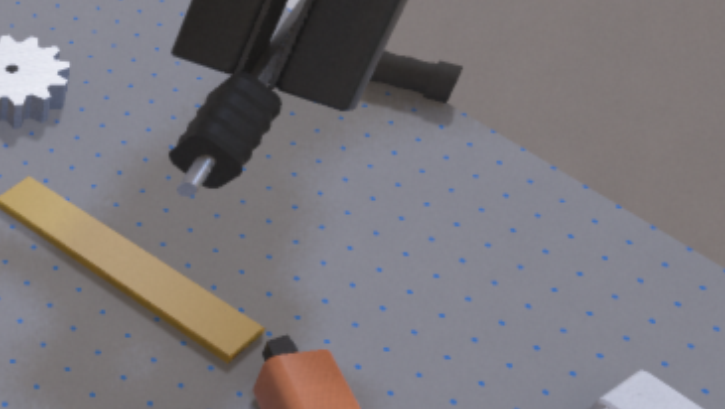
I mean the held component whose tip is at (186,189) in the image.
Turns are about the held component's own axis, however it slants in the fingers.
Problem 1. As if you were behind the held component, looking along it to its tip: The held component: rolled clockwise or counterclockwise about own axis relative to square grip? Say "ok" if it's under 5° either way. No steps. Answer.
counterclockwise
